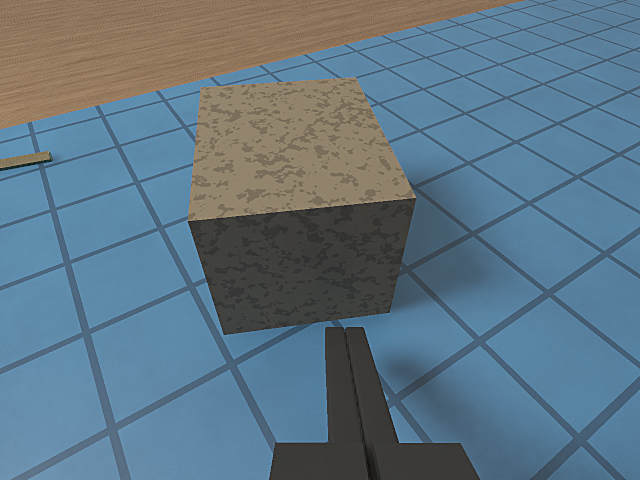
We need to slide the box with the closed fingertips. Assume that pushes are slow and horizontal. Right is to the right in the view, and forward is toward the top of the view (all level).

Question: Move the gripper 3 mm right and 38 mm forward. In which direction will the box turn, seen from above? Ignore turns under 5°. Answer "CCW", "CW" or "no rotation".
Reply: CCW

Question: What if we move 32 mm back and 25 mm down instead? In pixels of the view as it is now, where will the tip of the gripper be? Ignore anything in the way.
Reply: [344, 451]

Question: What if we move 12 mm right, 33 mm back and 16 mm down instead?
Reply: [380, 447]
